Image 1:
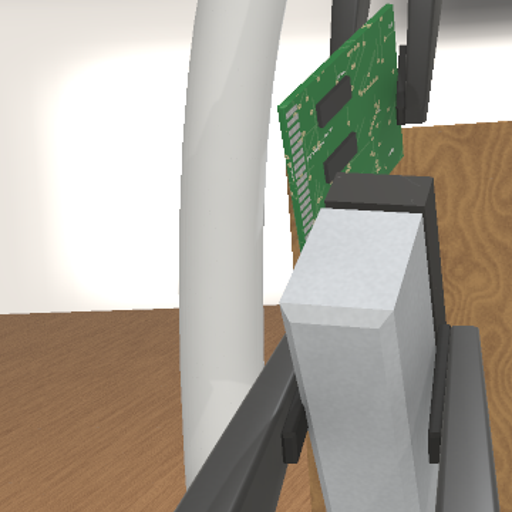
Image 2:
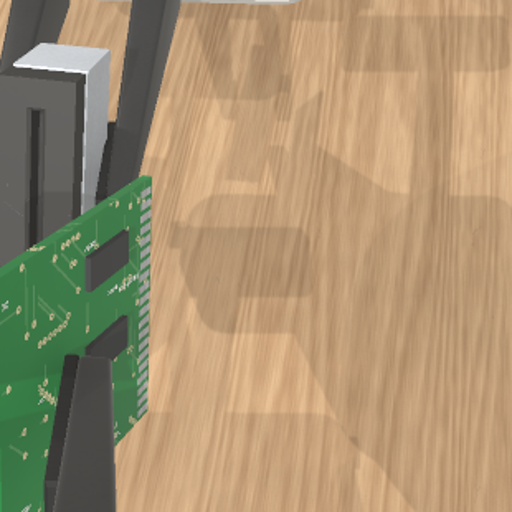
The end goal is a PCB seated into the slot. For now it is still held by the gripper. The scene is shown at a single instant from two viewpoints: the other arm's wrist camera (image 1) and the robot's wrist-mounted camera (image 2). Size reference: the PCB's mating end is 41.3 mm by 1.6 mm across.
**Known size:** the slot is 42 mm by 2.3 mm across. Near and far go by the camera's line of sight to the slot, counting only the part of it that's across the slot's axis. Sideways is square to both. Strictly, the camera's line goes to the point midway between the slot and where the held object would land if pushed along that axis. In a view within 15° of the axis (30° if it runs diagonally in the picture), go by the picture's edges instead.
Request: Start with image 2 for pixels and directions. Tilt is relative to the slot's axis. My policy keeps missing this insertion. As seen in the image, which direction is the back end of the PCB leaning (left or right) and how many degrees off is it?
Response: Left, 15 degrees
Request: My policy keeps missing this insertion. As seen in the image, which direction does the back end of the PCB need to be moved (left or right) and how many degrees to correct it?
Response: Right, 15 degrees
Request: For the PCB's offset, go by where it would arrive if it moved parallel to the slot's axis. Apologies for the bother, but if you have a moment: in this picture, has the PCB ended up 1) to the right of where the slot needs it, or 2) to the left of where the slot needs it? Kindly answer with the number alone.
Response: 1
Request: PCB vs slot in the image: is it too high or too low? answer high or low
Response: low
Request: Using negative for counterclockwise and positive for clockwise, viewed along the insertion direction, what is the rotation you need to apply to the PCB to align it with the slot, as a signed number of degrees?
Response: +2°
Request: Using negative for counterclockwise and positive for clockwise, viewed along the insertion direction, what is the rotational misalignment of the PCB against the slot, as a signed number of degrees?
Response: -2°
